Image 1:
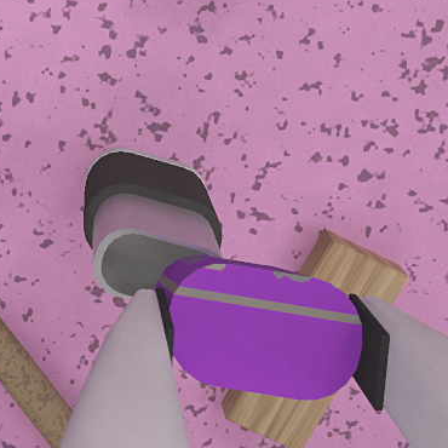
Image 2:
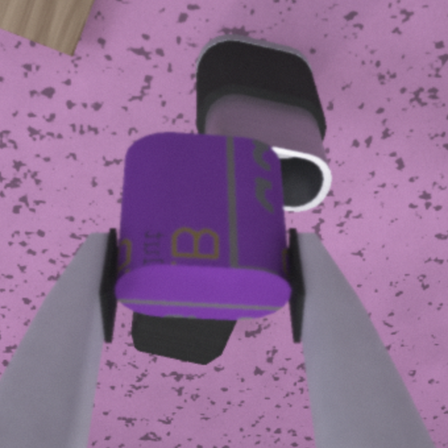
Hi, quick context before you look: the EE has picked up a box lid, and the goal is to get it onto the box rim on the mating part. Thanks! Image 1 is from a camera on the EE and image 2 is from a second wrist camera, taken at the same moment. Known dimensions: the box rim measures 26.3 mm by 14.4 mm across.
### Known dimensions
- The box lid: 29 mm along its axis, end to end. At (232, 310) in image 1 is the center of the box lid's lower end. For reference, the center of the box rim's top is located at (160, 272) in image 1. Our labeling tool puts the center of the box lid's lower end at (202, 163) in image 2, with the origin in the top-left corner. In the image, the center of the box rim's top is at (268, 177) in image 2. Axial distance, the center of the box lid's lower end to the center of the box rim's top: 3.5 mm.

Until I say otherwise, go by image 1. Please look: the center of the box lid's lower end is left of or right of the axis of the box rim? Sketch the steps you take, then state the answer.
Leading end at (232, 310), box rim at (160, 272)
Gap along the axis ≈ 3.5 mm
Pushed straight on, it lands at (229, 302)
Its miss has a component of 58.5 px right
Scale that way ≈ 5.18 px/mm
Offset = 58.5 / 5.18 = 11.3 mm
Answer: Right
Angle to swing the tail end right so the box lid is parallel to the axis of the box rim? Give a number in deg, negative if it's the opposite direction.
-6
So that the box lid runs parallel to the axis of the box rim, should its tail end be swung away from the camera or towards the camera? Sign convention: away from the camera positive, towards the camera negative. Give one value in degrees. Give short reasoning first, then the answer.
Leading end at (232, 310)
20 mm back along its center line: (253, 324)
If it were straight, that would be at (251, 364)
The difference has a component of 35.2 px towards the camera
At about 5.44 px/mm, that's 35.2 / 5.44 = 6.5 mm
Its tail end leans asin(6.5 / 20) = 19° that way, so its leading end points away from the camera
Answer: 19
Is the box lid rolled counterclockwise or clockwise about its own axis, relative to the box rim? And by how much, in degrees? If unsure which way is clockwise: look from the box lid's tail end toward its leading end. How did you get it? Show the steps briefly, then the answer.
Across its leading end, its midline runs from (225, 361) to (239, 260)
Matched to the box rim, that would run from (219, 359) to (244, 262)
So it's rolled about 7° counterclockwise
Answer: Counterclockwise, 7°
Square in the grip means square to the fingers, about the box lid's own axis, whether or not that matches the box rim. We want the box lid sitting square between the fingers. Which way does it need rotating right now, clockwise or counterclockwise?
It needs rotating counterclockwise, by 7°.
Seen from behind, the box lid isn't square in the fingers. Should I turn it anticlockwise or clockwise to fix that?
anticlockwise
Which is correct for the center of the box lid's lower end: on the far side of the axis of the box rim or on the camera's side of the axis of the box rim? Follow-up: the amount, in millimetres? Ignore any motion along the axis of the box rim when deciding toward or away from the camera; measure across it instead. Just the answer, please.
Far side, 9.7 mm
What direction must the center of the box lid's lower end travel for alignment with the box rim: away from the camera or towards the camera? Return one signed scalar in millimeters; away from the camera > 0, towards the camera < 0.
-9.7
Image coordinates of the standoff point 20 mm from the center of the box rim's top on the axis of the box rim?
(169, 320)
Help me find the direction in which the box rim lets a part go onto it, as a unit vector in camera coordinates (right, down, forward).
[-0.01, -0.21, 0.98]
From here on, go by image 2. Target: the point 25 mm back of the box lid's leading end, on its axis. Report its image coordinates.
(203, 274)
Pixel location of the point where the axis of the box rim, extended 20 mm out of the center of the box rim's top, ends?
(277, 237)
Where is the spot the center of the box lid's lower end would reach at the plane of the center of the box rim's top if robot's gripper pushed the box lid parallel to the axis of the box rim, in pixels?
(202, 154)
